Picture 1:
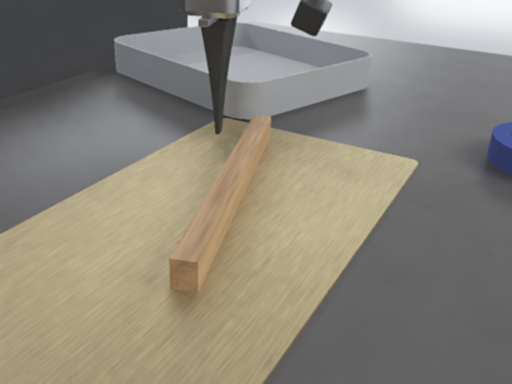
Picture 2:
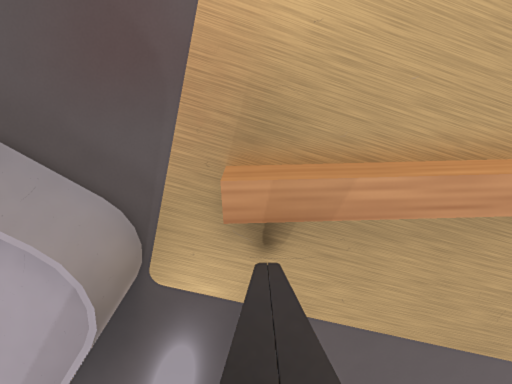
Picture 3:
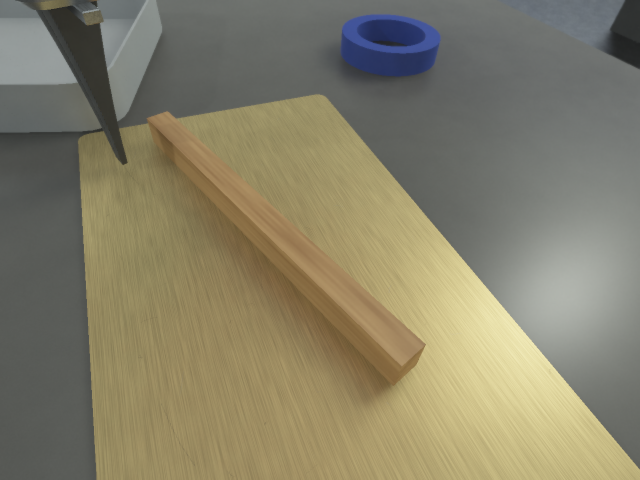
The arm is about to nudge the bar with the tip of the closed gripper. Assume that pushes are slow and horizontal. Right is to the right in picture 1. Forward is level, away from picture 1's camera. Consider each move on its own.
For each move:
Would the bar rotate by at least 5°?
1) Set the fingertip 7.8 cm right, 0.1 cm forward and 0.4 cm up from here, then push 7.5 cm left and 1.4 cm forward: Yes.
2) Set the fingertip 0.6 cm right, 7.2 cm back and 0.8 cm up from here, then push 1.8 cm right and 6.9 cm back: No.
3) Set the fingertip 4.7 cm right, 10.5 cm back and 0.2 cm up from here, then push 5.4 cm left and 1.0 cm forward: Yes.
